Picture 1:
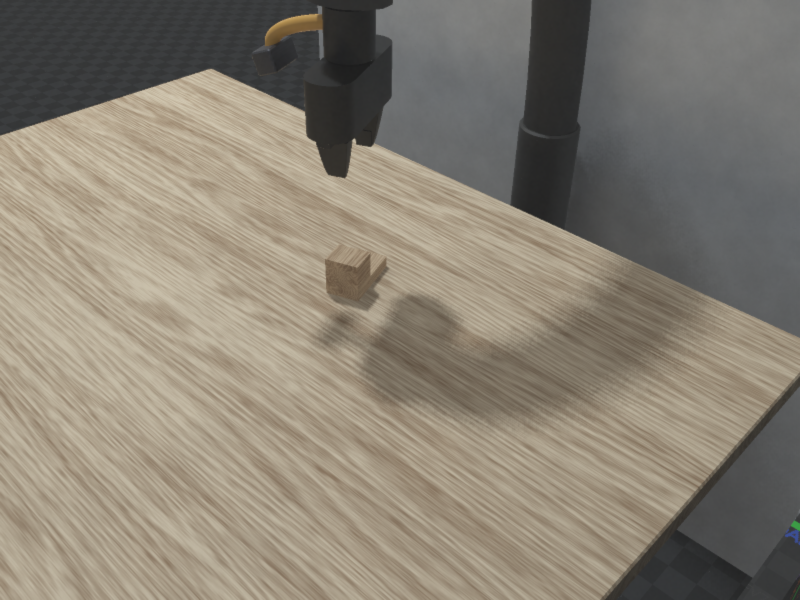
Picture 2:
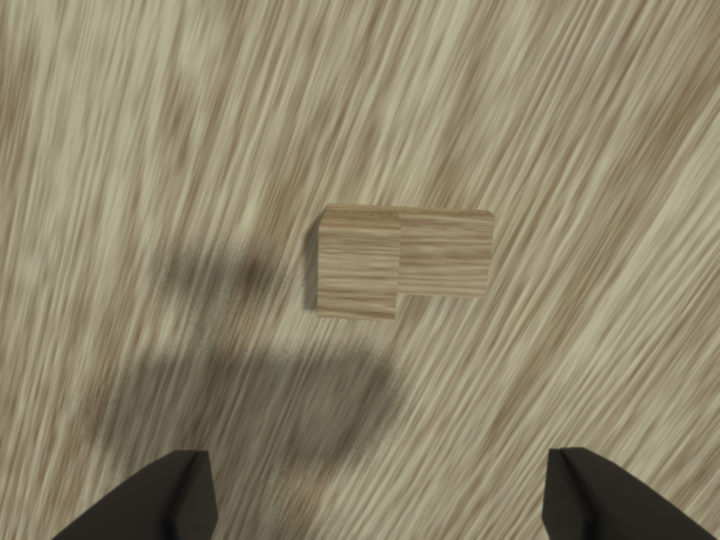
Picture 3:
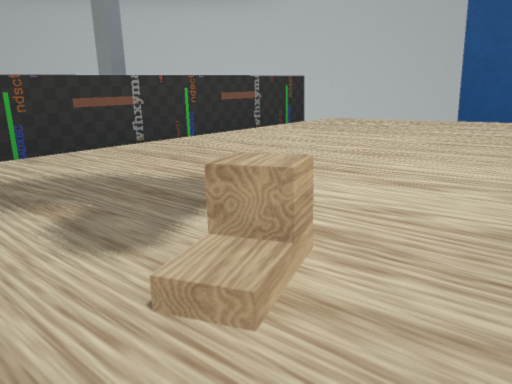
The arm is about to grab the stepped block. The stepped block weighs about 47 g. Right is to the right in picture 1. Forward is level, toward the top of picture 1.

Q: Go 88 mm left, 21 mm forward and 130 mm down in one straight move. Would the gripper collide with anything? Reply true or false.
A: false
